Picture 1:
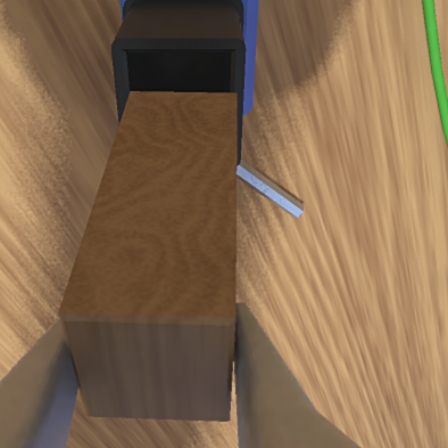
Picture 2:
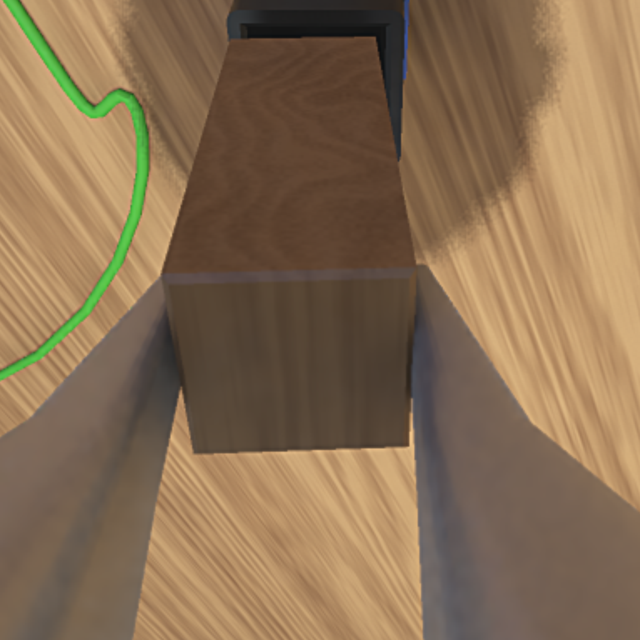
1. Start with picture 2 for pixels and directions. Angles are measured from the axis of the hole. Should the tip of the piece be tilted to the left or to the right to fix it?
The tip should be tilted to the right.
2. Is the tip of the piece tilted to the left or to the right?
The tip is tilted to the left.
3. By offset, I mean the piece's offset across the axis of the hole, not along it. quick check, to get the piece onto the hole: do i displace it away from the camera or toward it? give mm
away from the camera, 3.8 mm
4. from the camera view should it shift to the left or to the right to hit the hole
to the right
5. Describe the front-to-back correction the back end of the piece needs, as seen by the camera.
Leaning away from the camera
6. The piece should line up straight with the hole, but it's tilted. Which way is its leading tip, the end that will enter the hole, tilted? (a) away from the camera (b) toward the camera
a
